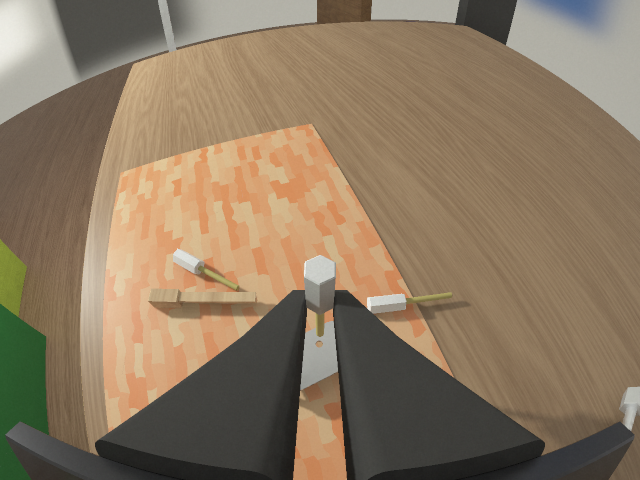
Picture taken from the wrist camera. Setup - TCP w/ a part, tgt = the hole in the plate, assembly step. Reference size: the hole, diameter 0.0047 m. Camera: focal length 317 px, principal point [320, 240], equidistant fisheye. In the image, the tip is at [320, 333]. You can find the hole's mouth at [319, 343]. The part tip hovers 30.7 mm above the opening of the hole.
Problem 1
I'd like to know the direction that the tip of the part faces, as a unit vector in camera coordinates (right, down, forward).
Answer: [0.00, 0.61, 0.79]
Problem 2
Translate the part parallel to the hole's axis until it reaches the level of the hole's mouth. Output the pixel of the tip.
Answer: [320, 350]
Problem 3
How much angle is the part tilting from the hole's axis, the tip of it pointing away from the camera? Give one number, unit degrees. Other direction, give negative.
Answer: 0.0
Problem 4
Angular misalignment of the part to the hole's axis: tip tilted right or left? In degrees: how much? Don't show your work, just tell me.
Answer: 0.0°
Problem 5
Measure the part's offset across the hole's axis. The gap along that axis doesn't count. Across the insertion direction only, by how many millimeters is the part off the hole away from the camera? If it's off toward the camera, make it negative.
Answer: -4 mm
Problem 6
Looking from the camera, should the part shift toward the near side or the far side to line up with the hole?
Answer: Far side
